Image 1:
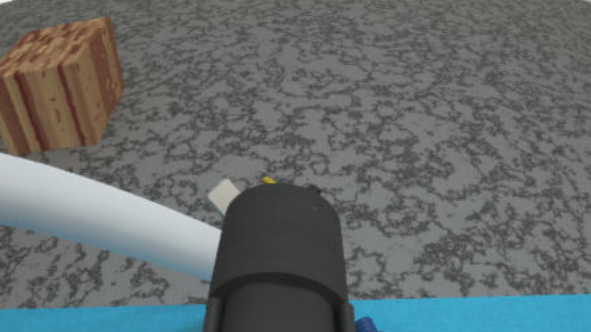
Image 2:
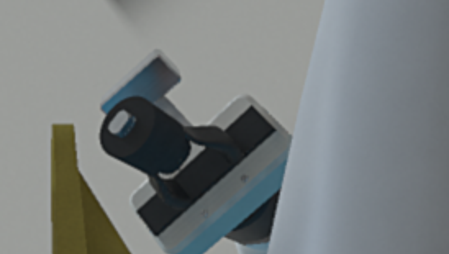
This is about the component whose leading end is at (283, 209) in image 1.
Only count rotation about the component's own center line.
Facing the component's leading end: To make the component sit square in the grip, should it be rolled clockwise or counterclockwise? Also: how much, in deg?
clockwise, 10°

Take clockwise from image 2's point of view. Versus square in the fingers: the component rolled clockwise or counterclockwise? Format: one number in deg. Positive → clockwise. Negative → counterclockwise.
-10
